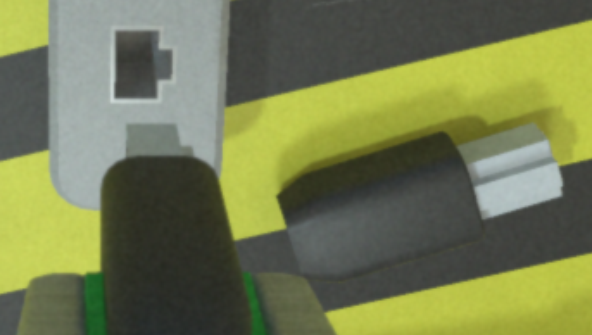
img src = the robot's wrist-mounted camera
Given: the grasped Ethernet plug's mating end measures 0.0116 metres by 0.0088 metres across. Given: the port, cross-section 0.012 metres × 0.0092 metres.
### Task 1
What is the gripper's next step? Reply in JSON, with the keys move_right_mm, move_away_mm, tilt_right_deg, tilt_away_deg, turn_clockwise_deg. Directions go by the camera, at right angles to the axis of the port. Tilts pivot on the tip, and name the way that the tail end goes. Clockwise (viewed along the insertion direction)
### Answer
{"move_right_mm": 0.0, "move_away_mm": 0.0, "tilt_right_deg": 0, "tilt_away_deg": 0, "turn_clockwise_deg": 0}
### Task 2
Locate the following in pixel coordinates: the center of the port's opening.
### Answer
[136, 64]
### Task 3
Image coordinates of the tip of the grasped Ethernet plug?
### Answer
[150, 161]
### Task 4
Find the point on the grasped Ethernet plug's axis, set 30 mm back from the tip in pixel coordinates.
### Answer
[169, 293]
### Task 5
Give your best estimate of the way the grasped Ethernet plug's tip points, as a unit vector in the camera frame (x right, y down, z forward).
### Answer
[0.00, -0.33, 0.94]
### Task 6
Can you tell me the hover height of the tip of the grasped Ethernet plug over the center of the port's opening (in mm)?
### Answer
31.6 mm
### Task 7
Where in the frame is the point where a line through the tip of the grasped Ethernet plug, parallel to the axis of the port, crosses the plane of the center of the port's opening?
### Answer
[136, 64]
